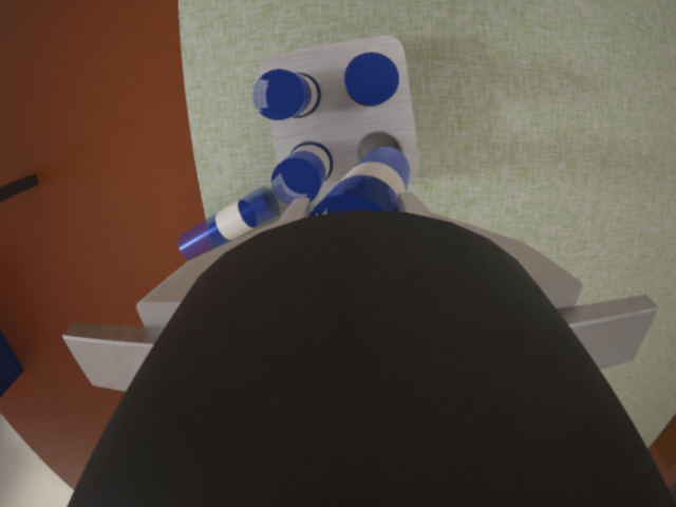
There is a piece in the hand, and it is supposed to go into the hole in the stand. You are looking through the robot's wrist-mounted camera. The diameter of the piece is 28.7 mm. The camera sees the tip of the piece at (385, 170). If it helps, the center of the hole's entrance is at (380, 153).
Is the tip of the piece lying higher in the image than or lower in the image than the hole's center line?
lower
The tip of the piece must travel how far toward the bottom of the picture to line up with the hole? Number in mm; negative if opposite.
-3.2
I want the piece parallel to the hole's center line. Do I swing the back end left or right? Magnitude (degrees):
right, 9.7 deg
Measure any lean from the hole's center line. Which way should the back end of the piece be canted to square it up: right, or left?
It should be canted right.
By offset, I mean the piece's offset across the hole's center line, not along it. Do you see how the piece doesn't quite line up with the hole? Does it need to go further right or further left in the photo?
It needs to go further left.
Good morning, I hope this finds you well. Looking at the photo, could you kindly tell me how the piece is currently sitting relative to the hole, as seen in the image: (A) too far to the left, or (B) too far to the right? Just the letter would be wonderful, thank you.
B
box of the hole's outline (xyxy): [359, 132, 401, 173]
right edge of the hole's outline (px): (401, 154)
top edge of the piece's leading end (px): (386, 148)
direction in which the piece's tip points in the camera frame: [0.24, -0.43, 0.87]
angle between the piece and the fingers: 12.4 deg
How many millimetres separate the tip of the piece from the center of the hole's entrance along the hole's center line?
Unclear when looking along the axis: about 23 to 49 mm. A look from the side would help.
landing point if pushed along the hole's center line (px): (382, 157)
